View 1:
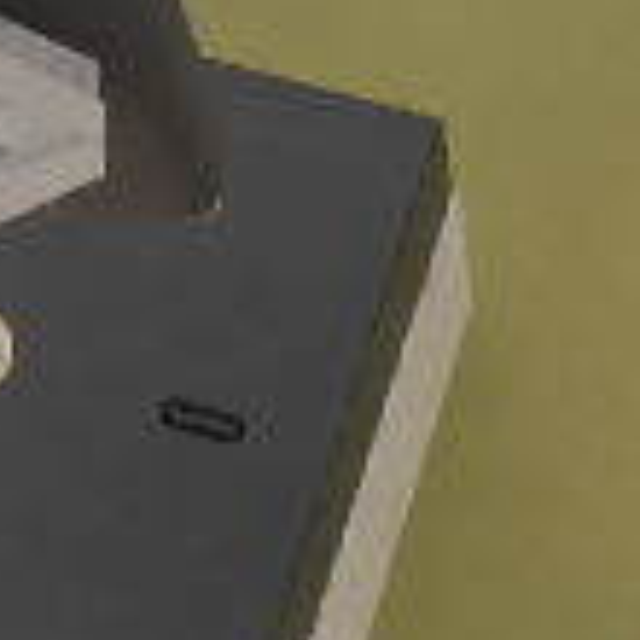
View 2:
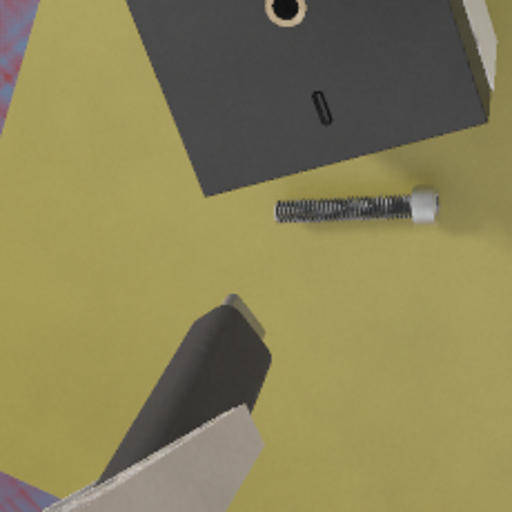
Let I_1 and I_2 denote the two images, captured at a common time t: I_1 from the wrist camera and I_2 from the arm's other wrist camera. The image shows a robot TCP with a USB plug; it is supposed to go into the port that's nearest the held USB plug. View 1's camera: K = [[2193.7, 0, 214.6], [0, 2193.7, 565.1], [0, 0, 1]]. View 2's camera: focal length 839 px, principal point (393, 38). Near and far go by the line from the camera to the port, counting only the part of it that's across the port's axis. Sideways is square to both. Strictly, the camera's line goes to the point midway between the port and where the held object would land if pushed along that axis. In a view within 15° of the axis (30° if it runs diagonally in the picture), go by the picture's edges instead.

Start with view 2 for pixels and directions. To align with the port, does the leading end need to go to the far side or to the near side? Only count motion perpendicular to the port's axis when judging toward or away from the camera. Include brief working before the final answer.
View 2: leading end at (245, 316), port at (322, 108)
View 1: leading end at (156, 203), port at (201, 420)
Let g be the gap along the axis, d the offset away from view 2's camera, and s the offset to the right in view 2
s ≈ 7.1 mm
In view 2 it looks 31.0 mm out along the axis: 0.39 g + 0.92 d - 0.04 s = 31.0
In view 1 it looks 12.7 mm out along the axis: 0.25 g - 0.94 d - 0.22 s = 12.7
Solving: g = 71.3 mm, d = 3.8 mm
Final answer: near side
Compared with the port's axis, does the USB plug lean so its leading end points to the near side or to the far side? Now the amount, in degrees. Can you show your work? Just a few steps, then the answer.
If it were straight, the USB plug would be seen about 37° from end-on
It's seen about 33° from end-on
Its rear end leans 37 - 33 = 4° to the near side, so its leading end points to the far side
Final answer: 4° to the far side
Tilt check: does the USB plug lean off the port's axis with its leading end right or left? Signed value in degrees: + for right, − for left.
-1
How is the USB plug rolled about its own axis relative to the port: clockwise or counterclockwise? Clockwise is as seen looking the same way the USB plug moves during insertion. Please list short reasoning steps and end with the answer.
Across its leading end, its midline runs from (228, 294) to (262, 337)
Matched to the port, that would run from (236, 290) to (255, 340)
So it's rolled about 17° counterclockwise
Final answer: counterclockwise
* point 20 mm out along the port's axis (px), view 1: (167, 375)
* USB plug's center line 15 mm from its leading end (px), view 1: (109, 108)
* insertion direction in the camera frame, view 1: [0.14, 0.13, 0.98]
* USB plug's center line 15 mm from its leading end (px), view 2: (215, 377)
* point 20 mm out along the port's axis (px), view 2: (300, 141)
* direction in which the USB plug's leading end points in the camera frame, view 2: [0.09, -0.20, 0.98]
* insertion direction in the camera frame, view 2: [0.14, -0.25, 0.96]
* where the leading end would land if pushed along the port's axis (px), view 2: (341, 137)
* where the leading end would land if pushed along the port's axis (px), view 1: (284, 423)
